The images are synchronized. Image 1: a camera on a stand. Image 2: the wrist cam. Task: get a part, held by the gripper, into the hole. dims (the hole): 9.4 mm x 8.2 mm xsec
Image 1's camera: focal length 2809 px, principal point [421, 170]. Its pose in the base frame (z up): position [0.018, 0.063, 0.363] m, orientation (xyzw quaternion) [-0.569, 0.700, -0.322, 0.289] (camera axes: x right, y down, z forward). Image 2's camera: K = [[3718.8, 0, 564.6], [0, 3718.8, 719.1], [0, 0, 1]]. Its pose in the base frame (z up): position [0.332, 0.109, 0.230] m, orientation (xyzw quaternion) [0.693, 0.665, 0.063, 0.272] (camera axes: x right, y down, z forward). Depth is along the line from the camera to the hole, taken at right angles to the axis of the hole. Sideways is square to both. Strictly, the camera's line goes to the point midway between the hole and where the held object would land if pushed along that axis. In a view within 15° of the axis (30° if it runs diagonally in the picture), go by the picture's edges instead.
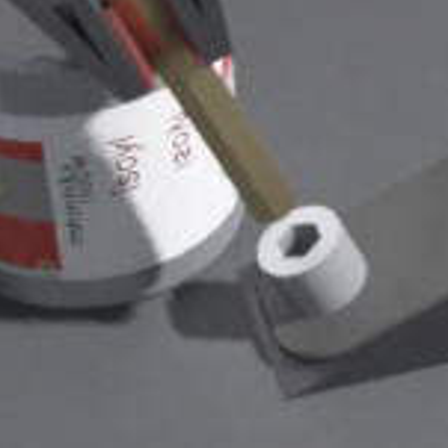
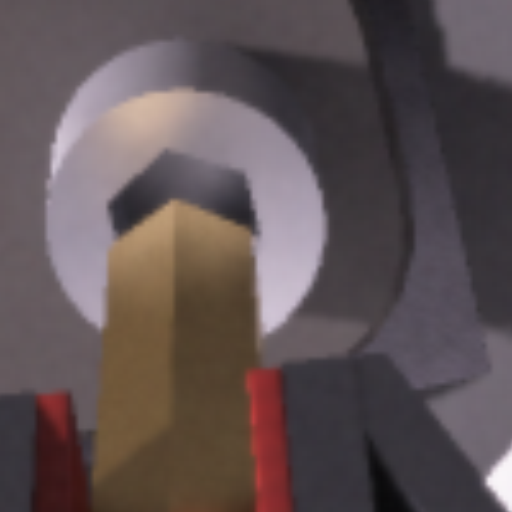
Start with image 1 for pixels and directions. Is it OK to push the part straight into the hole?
No. Twist the part 6.4° counterclockwise, as seen from its back end. Then slide it straight in.
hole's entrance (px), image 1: [298, 240]
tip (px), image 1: [277, 207]
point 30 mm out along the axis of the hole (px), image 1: [225, 130]
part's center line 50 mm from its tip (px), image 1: [149, 14]
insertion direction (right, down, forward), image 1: [0.39, 0.65, 0.65]
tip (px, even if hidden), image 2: [185, 274]
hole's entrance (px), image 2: [185, 226]
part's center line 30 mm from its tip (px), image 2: [184, 461]
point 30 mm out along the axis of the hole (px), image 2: [184, 397]
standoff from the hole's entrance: 9.1 mm
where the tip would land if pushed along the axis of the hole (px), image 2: [186, 227]
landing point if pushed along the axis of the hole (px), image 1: [298, 240]
